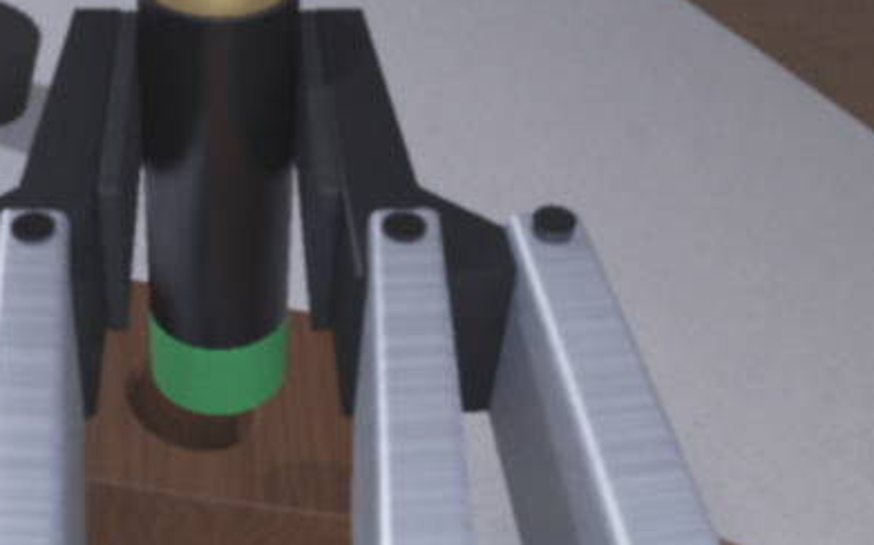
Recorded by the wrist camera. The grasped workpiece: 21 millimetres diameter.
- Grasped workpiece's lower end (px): (218, 367)
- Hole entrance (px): (194, 400)
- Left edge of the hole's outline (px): (134, 380)
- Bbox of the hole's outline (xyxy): [132, 357, 255, 446]
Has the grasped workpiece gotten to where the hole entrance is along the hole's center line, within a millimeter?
No
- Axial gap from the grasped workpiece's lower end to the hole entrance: 15 mm
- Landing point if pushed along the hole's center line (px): (197, 428)
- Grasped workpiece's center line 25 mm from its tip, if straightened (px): (260, 247)
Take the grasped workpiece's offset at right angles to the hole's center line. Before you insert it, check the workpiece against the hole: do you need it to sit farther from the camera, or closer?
Farther
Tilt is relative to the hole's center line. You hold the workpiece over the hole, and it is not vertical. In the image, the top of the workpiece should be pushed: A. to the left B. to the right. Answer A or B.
B
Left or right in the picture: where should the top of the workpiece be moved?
Right
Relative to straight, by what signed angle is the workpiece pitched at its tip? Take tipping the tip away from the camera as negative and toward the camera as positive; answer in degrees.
-7°
